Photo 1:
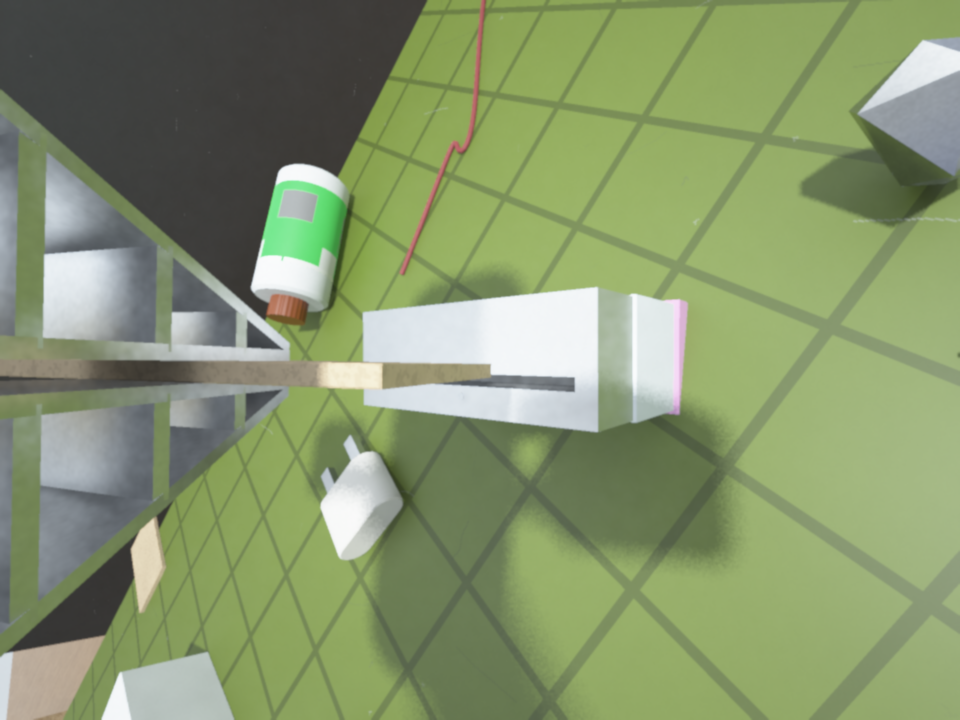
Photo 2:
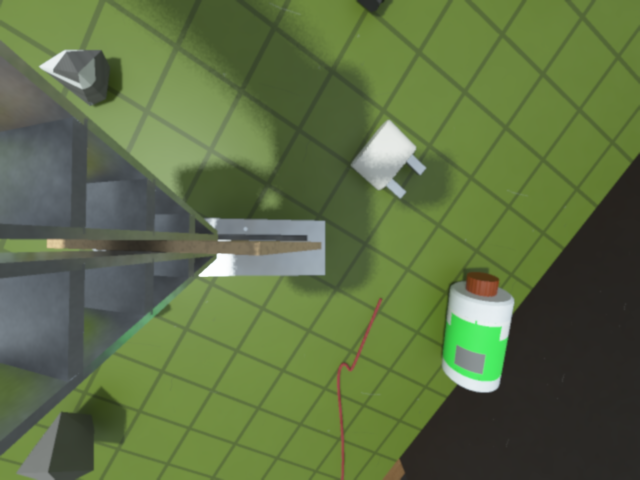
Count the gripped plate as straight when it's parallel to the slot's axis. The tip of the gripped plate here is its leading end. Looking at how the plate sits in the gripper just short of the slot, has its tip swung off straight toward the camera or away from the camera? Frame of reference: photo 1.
Its tip has swung 23.4° away from the camera.
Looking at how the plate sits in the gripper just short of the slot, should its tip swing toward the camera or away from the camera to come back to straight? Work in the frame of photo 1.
Its tip should swing 23.4° toward the camera.
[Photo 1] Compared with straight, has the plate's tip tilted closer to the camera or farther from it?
Farther from the camera.
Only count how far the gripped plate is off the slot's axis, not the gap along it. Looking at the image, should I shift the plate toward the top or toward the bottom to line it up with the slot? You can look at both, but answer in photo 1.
Shift it toward the bottom of the image.
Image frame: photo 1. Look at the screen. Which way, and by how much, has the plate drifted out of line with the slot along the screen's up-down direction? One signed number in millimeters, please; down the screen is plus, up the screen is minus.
-4 mm
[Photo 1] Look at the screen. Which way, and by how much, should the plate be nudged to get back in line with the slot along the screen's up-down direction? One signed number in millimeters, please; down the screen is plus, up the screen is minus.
+4 mm
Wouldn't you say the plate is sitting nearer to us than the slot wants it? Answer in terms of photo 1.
No
